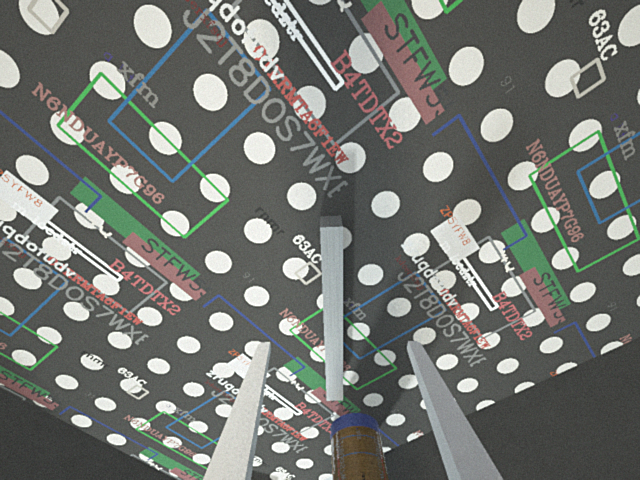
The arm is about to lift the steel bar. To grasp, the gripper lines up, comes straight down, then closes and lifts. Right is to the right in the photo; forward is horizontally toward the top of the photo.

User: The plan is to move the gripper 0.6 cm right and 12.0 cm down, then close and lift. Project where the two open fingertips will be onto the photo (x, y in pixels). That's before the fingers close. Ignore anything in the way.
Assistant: [298, 226] and [374, 226]

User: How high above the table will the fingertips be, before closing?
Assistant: 1.1 cm

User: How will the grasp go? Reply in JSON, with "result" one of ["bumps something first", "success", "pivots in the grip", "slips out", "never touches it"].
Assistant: {"result": "pivots in the grip"}

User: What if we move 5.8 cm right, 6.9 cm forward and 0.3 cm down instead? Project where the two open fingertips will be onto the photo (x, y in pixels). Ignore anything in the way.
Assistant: [432, 183] and [604, 183]

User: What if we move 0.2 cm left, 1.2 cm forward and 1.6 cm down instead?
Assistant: [268, 299] and [396, 298]
